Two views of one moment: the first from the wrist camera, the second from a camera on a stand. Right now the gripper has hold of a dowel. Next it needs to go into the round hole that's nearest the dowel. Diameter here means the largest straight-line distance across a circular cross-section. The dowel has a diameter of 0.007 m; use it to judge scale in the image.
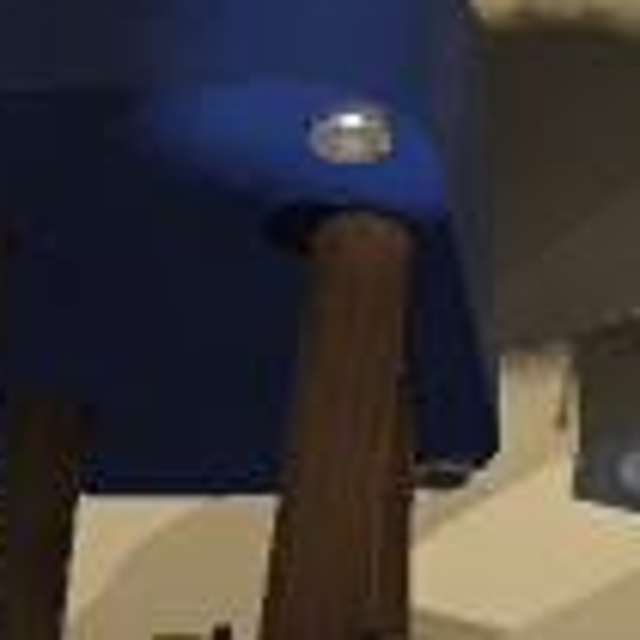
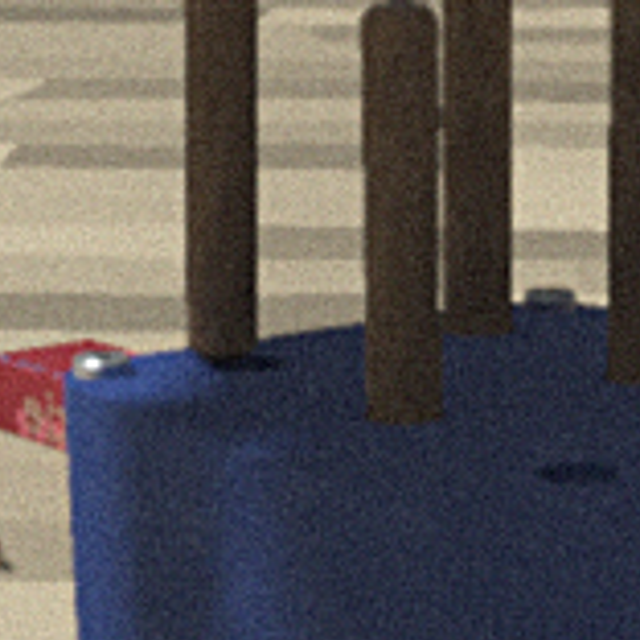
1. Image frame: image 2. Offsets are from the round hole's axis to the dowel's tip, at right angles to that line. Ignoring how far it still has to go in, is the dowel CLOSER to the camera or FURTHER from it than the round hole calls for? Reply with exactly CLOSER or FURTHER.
FURTHER
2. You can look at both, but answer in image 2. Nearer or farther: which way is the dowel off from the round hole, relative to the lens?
Farther
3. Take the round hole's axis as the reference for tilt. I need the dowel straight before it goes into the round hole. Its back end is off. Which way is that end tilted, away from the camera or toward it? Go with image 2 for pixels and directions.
Toward the camera.
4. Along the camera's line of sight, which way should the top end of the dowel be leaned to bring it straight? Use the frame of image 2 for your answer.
Away from the camera
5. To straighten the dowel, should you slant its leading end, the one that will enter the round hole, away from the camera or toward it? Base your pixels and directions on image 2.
toward
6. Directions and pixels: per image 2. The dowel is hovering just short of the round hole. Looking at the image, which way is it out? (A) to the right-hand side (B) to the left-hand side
B
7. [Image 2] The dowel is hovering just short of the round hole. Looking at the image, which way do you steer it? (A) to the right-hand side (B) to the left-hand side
A
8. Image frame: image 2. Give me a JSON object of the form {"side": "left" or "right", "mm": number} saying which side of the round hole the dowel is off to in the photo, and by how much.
{"side": "left", "mm": 2}
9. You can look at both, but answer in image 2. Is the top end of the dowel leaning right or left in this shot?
Right.
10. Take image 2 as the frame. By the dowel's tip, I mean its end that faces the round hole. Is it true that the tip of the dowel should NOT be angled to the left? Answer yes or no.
yes
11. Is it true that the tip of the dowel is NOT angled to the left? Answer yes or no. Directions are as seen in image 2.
no
